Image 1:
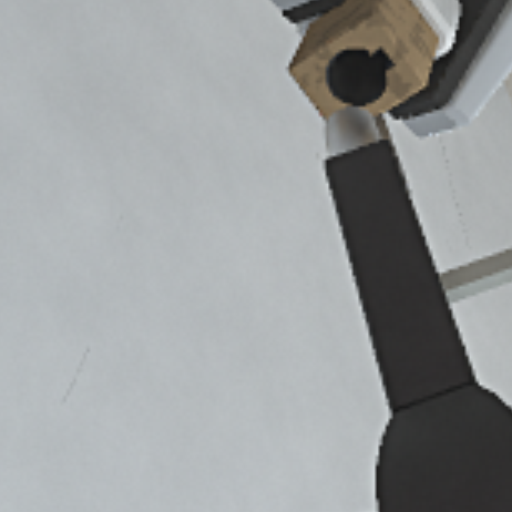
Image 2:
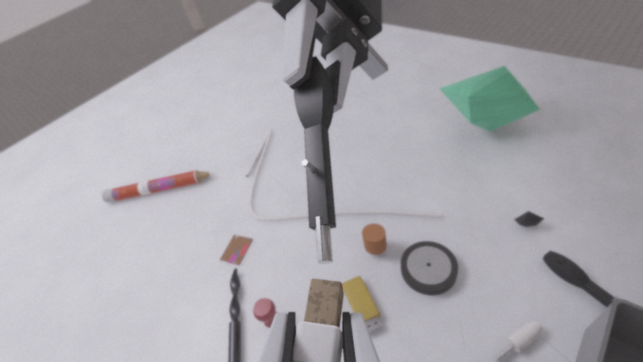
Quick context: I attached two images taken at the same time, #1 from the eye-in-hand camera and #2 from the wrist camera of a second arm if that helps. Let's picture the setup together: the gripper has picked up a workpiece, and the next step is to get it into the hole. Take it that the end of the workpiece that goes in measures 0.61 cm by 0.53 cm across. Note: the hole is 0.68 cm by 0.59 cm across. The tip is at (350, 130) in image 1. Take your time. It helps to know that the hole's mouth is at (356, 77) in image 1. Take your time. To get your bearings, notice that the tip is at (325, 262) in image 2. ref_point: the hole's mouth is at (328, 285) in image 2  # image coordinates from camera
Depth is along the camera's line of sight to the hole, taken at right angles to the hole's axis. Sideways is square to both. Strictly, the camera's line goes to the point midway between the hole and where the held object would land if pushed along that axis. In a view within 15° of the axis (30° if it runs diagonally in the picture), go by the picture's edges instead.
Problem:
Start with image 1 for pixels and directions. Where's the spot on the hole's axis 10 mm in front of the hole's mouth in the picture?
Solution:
(341, 114)
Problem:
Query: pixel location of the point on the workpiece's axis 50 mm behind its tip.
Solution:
(444, 428)
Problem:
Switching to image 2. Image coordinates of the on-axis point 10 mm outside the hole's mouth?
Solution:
(332, 256)
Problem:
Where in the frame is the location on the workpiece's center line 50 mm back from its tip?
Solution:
(316, 133)
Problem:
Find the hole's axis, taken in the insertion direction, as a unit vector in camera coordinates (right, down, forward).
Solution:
[-0.16, 0.82, -0.55]
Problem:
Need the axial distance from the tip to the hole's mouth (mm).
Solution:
7.9 mm
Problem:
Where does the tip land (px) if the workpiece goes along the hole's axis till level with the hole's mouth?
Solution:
(321, 285)
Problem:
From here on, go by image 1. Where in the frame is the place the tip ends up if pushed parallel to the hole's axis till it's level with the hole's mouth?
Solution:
(361, 99)
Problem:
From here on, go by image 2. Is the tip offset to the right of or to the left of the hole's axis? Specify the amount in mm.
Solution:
Left, 2.1 mm
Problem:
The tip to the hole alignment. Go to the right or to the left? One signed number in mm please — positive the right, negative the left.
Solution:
2.1
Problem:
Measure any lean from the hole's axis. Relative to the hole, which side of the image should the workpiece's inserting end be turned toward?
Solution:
Left
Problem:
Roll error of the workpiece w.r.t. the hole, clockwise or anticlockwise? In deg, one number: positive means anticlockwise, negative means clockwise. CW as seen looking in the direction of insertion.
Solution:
-19.6
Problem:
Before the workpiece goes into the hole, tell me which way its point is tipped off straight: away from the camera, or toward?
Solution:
Away
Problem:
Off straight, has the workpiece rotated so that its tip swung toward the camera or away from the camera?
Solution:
Away from the camera
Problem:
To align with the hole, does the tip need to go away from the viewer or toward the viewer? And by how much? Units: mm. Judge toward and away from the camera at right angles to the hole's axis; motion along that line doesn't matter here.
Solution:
Toward, 1.3 mm
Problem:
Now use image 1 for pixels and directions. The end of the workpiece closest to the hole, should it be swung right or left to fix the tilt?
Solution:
It should be swung right.
